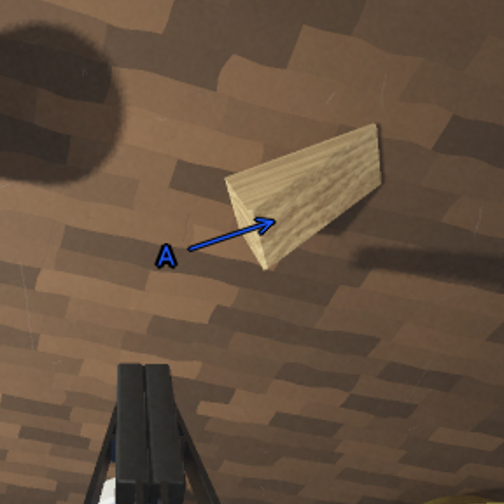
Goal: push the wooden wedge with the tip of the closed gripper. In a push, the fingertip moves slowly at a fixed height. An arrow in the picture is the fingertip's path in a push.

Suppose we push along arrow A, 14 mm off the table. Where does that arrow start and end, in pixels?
From (190, 249) to (272, 221)

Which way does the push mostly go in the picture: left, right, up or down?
right

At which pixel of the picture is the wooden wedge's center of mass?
(291, 197)

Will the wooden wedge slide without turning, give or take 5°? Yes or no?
No
